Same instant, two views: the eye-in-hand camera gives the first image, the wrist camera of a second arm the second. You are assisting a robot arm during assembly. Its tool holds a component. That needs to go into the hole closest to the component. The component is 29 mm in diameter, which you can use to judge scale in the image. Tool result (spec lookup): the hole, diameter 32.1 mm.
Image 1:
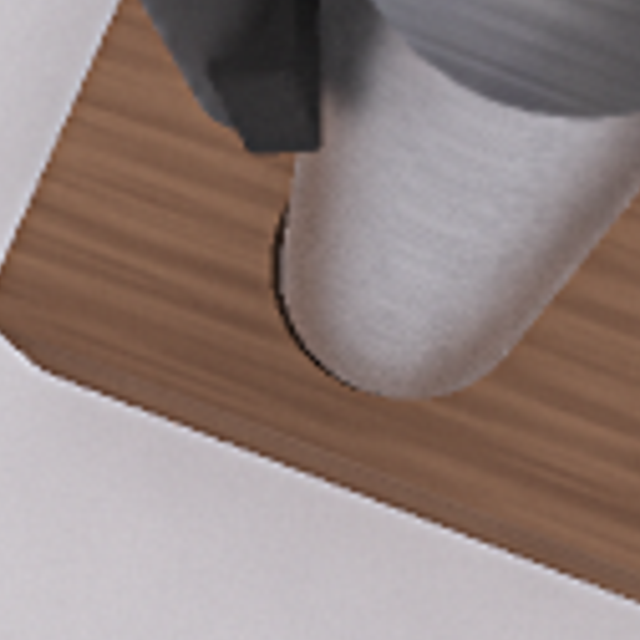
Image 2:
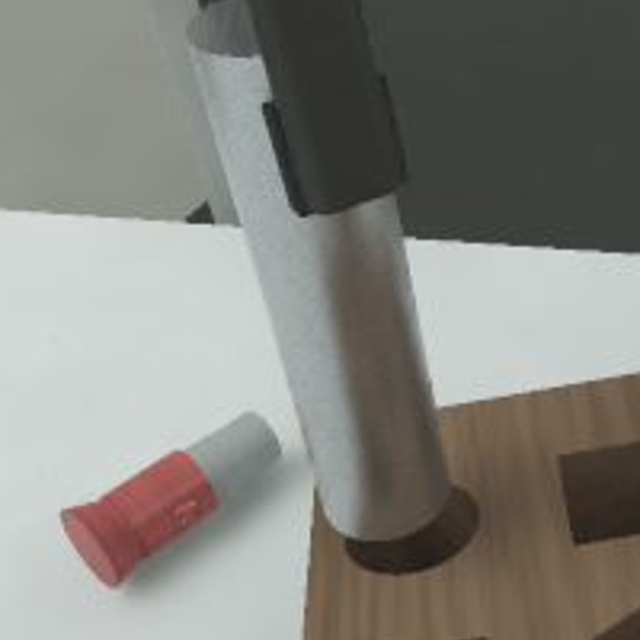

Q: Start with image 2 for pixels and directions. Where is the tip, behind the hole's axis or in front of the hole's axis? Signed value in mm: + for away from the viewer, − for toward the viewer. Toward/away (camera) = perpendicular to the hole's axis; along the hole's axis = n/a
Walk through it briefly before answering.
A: Tip at (387, 492), hole at (411, 525)
Gap along the axis ≈ 12.4 mm
Pushed straight in, it lands at (398, 533)
Its miss has a component of 3.8 px toward the viewer
Scale that way ≈ 2.8 px/mm
Offset = 3.8 / 2.8 = 1.4 mm
Answer: -1.4
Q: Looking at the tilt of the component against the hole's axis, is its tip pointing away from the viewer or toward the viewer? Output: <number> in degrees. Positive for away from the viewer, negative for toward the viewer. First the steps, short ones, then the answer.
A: Tip at (387, 492)
50 mm back along its center line: (345, 317)
If it were straight, that would be at (336, 305)
The difference has a component of 12.6 px toward the viewer
At about 2.47 px/mm, that's 12.6 / 2.47 = 5.1 mm
Its tail end leans asin(5.1 / 50) = 6° that way, so its tip points away from the viewer
Answer: +6
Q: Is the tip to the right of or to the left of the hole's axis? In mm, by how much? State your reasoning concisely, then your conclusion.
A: Tip at (387, 492), hole at (411, 525)
Gap along the axis ≈ 12.4 mm
Pushed straight in, it lands at (398, 533)
Its miss has a component of 14.3 px to the left
Scale that way ≈ 4.37 px/mm
Offset = 14.3 / 4.37 = 3.3 mm
Answer: left, 3.3 mm
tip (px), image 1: (409, 270)
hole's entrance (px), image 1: (405, 263)
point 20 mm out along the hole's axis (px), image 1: (402, 225)
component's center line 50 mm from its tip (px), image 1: (458, 157)
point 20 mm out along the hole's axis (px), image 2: (393, 459)
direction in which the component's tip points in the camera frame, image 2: [0.09, 0.77, 0.63]
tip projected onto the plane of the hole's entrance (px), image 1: (410, 292)
